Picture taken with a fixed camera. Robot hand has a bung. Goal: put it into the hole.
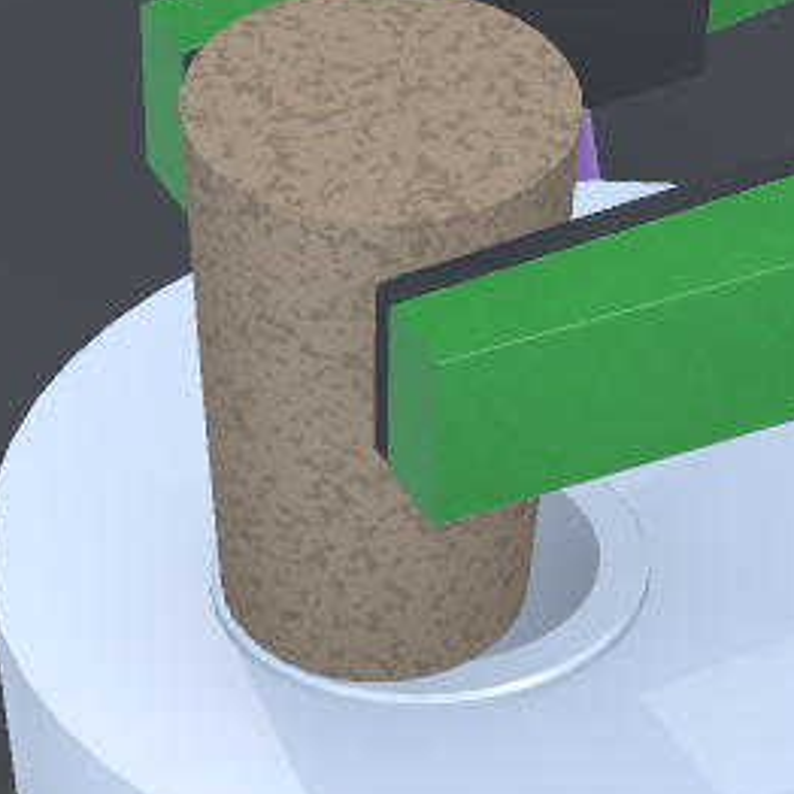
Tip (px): (374, 572)
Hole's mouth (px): (429, 556)
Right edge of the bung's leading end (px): (528, 571)
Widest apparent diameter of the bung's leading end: 307 px
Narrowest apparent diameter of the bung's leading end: 211 px
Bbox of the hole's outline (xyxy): [258, 456, 599, 665]
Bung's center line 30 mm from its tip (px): (379, 223)
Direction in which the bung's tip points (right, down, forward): [-0.01, 0.73, 0.68]
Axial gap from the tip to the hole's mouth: 1.3 mm
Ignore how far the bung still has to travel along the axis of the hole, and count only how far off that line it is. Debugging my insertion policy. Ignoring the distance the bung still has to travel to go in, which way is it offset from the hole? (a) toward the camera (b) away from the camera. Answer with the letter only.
a
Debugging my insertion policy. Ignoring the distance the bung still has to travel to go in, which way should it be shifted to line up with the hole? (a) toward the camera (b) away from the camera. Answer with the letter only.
b
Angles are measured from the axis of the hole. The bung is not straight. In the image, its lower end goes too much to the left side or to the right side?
left
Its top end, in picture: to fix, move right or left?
left
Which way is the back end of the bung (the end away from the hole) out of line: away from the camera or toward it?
Toward it
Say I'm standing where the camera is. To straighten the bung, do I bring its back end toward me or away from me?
Away
